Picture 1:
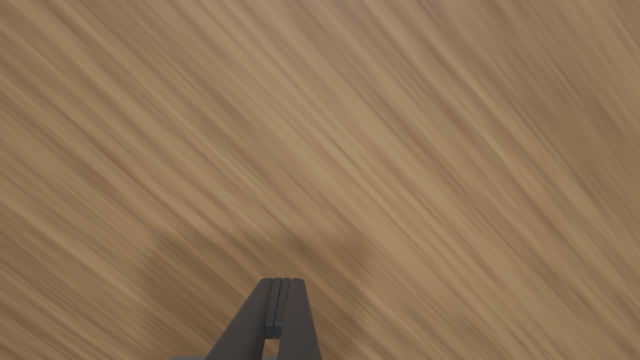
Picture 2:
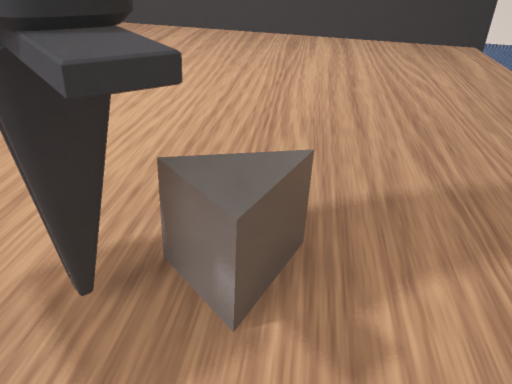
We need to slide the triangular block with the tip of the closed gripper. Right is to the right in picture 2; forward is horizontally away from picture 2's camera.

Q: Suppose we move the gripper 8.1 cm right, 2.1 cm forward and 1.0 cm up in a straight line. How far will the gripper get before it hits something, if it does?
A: About 3.1 cm
